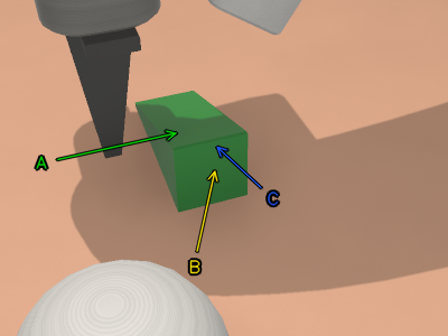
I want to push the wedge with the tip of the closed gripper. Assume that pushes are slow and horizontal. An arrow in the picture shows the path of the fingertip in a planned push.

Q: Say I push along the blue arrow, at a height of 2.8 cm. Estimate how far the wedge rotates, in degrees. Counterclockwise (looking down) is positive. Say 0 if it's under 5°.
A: 0
